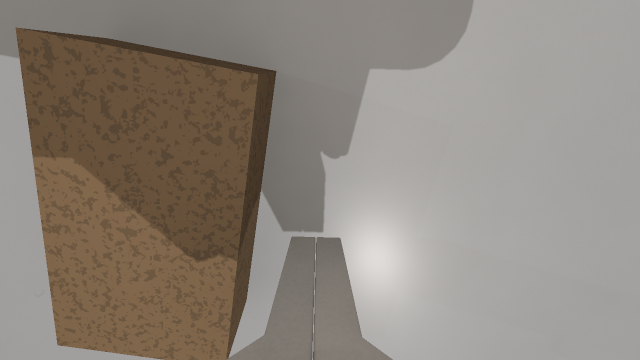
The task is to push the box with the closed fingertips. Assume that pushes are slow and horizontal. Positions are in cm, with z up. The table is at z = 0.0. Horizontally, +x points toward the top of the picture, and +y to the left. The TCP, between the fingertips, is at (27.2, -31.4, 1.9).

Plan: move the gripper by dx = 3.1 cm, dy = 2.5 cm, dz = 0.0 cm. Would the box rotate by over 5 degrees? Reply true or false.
true

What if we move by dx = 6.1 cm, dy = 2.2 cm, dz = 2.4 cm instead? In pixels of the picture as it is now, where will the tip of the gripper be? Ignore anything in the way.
(174, 43)

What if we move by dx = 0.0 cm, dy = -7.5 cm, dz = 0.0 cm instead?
(566, 269)
